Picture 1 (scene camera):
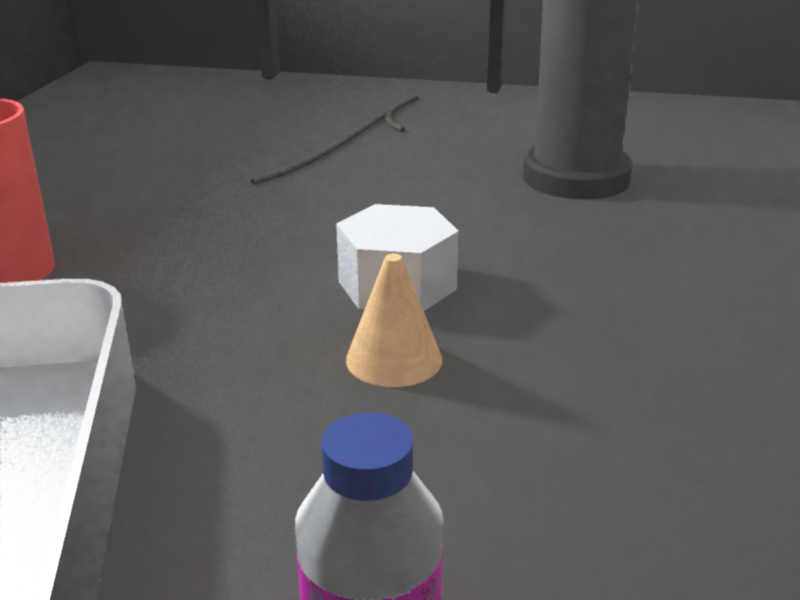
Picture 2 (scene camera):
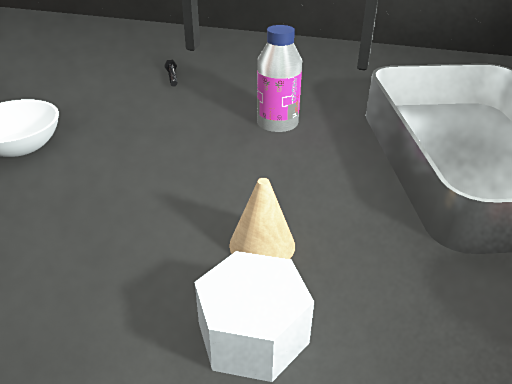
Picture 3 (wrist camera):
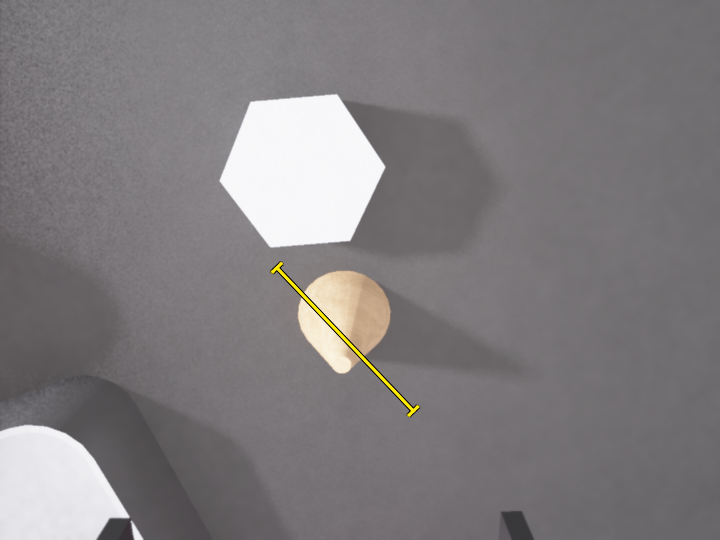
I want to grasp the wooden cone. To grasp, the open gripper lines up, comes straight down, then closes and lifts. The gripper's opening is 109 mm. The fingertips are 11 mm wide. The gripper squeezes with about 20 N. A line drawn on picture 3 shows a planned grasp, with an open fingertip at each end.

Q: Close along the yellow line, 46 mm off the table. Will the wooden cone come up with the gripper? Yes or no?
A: Yes
